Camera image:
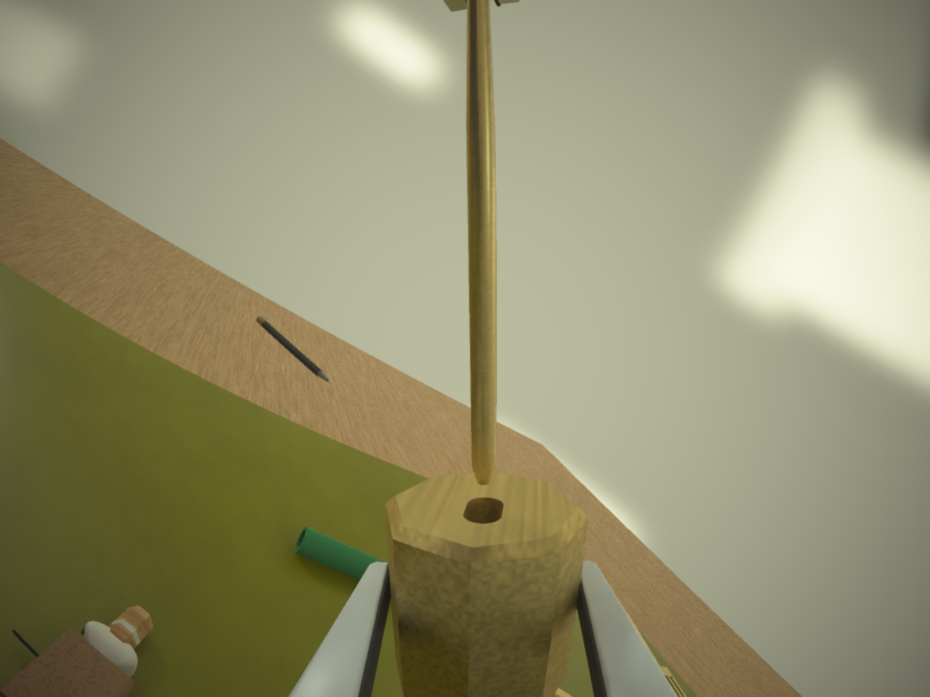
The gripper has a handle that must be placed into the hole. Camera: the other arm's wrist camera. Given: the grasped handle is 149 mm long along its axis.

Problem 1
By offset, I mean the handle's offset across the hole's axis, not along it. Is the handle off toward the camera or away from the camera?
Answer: toward the camera
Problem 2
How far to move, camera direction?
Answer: 1.8 mm away from the camera.
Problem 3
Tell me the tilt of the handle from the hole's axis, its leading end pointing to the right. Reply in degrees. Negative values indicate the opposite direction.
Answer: +1.2
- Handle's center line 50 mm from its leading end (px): [481, 168]
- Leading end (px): [484, 477]
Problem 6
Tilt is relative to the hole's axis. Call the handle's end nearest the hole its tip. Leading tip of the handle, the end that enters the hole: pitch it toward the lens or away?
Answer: Toward the lens
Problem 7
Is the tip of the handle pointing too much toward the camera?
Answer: No
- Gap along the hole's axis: 7.1 mm
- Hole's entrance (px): [483, 509]
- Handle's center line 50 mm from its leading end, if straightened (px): [489, 179]
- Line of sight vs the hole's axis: 65.1 degrees
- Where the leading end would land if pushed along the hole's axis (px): [483, 513]
